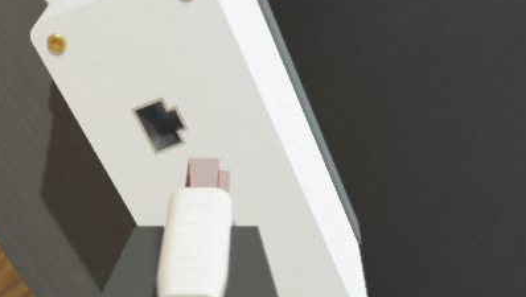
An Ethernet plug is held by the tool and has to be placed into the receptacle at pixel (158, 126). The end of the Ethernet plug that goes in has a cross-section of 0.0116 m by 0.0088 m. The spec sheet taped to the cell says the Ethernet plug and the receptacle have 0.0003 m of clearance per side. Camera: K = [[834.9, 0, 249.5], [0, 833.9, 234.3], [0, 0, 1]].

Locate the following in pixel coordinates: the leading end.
(205, 179)
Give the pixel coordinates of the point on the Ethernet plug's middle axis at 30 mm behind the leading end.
(196, 262)
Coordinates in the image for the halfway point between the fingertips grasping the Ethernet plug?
(198, 249)
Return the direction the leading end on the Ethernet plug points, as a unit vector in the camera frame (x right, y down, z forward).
[0.01, -0.59, 0.81]
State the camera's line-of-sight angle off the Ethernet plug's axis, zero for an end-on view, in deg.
32°
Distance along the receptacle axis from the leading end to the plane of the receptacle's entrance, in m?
0.026 m
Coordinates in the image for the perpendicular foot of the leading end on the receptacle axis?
(145, 178)
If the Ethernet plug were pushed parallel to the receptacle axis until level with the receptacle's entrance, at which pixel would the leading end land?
(211, 127)
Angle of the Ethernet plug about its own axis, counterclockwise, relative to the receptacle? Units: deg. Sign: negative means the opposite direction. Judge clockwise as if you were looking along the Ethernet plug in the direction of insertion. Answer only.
-23
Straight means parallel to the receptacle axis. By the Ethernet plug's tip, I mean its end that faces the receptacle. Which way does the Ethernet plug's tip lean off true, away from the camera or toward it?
Toward
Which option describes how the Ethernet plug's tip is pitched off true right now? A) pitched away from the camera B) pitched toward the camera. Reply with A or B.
B
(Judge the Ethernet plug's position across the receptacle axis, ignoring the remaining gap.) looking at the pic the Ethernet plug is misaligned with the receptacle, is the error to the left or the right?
to the right
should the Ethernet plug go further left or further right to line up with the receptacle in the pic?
further left
